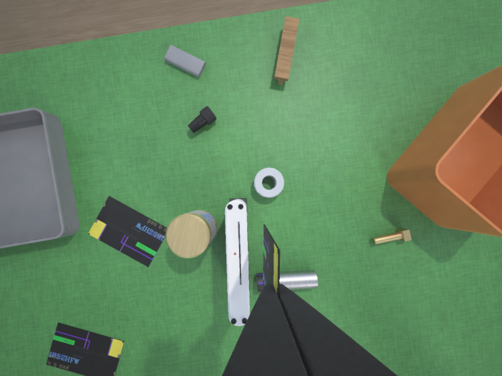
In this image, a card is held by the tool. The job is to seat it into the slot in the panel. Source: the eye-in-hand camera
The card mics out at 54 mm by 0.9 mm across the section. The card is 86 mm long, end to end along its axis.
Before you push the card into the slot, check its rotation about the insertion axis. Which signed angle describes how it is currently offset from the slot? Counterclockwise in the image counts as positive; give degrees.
-3°
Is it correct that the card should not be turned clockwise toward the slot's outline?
Yes
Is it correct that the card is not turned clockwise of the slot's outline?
No
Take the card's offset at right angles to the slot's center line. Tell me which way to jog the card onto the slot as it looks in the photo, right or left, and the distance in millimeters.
Left, 19.8 millimeters
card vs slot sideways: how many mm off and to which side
19.8 mm, right
